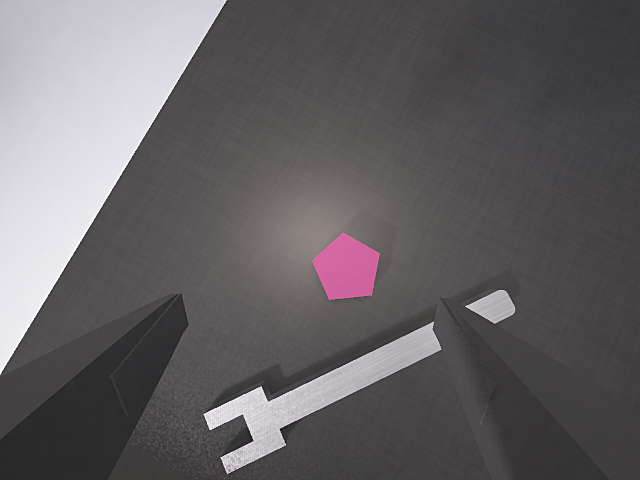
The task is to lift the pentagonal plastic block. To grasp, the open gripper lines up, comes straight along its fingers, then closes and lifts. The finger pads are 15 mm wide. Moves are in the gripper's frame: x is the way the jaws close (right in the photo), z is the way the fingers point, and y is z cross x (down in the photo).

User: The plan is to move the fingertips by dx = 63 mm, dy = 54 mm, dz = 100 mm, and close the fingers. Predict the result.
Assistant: A finger hits the pentagonal plastic block on the way in.

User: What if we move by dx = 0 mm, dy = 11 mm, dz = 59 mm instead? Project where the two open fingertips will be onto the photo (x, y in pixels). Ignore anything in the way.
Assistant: [234, 262] and [396, 264]

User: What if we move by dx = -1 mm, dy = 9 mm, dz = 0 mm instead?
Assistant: [186, 327] and [428, 331]

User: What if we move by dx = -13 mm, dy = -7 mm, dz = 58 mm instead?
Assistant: [207, 234] and [376, 236]
